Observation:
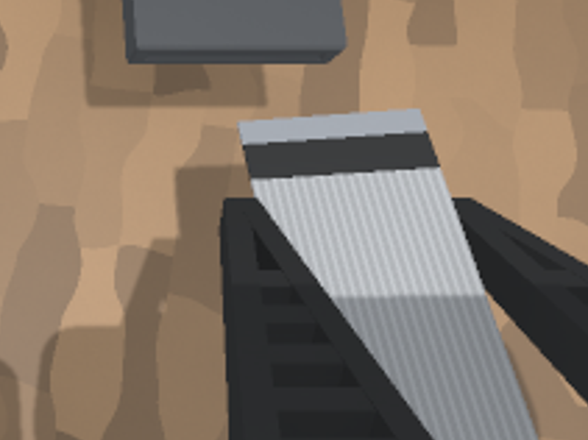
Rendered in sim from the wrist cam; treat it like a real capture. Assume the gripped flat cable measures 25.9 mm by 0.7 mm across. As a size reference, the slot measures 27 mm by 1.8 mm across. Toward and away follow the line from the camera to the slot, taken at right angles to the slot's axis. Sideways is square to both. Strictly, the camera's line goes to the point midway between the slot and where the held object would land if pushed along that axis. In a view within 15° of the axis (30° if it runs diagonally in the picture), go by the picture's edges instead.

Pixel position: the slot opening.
(234, 57)
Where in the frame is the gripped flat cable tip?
(327, 116)
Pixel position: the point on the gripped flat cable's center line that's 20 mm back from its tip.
(363, 237)
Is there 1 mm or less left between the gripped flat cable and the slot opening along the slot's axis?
No
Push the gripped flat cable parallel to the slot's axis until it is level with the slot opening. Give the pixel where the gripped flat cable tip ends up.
(318, 48)
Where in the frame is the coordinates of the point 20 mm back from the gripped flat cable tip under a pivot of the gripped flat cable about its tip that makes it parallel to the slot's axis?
(344, 250)
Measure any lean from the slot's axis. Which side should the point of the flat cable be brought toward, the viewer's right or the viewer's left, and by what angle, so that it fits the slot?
The viewer's right, 6.5°
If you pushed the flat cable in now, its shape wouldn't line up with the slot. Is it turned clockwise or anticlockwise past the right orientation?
It's turned anticlockwise past it.
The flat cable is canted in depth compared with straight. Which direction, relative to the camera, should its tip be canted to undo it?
Toward the camera
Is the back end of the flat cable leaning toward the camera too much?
Yes
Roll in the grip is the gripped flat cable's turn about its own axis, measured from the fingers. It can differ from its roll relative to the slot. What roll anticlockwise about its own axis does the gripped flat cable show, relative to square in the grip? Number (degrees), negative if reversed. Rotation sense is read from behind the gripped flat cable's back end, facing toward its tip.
+7.4
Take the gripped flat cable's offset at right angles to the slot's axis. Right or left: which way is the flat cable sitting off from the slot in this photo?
right
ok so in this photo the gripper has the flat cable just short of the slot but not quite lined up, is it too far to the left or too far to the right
too far to the right
